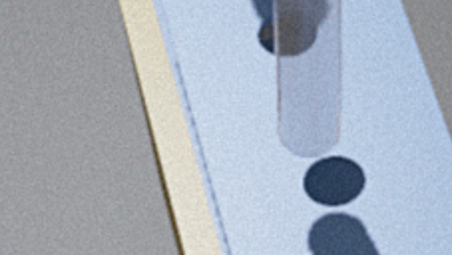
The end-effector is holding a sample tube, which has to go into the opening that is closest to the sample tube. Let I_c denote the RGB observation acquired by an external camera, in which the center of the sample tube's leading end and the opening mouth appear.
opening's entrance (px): (334, 180)
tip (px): (309, 134)
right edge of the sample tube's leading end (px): (337, 132)
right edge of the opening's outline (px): (365, 177)
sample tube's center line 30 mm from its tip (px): (307, 8)
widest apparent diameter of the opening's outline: 64 px
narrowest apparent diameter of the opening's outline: 51 px
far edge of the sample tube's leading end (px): (306, 112)
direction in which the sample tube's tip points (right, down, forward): [-0.12, 0.58, 0.80]
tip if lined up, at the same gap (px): (328, 127)
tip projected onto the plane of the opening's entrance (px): (316, 187)
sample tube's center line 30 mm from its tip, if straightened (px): (292, 2)
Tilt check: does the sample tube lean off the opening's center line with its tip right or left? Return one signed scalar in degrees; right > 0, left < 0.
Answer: -3.6
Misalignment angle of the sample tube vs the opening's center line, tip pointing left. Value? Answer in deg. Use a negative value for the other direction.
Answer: 3.6
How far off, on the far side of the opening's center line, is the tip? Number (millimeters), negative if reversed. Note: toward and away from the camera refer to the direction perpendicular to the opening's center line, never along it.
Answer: -0.8
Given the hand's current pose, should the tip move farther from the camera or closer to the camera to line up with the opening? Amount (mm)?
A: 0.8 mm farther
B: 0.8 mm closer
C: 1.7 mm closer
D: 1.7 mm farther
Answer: A
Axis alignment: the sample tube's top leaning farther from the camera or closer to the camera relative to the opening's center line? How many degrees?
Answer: closer, 2.3°
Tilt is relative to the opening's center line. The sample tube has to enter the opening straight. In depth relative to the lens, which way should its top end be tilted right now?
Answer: Away from the lens
